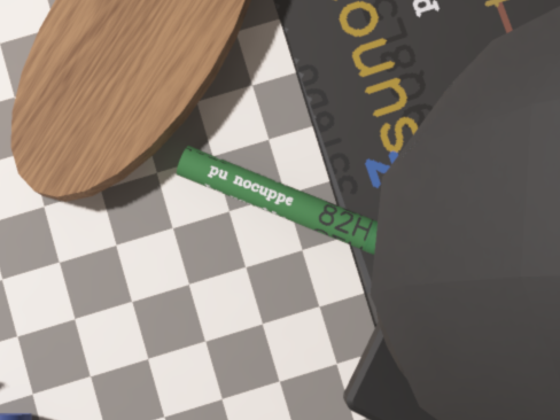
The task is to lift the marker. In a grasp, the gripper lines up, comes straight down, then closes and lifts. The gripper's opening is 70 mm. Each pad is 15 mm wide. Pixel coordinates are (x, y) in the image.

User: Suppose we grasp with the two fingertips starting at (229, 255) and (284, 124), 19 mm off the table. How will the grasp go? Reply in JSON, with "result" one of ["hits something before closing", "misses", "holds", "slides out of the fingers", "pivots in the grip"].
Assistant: {"result": "misses"}
